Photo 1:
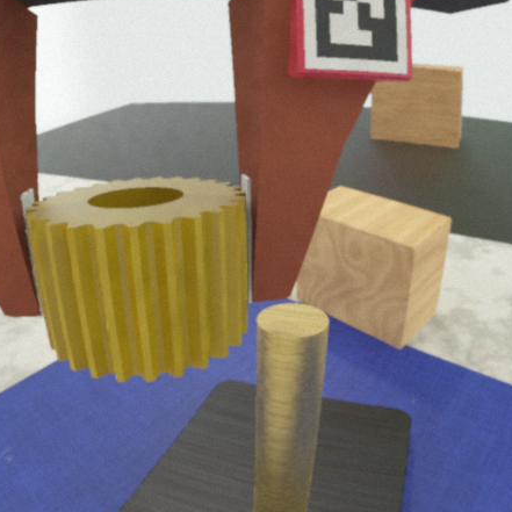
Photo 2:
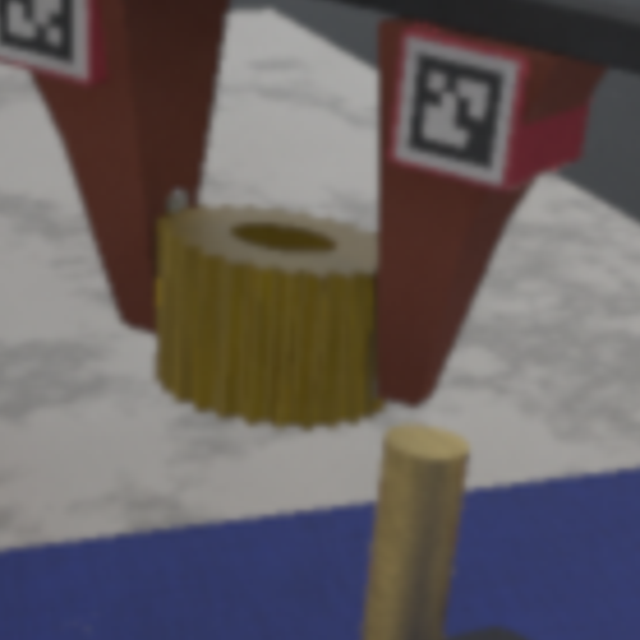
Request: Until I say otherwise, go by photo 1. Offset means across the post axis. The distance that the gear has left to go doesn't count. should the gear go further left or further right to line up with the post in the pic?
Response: further right
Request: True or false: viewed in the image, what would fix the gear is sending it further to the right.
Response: True
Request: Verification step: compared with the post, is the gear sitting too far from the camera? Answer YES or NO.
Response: NO
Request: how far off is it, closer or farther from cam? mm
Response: closer, 2.5 mm
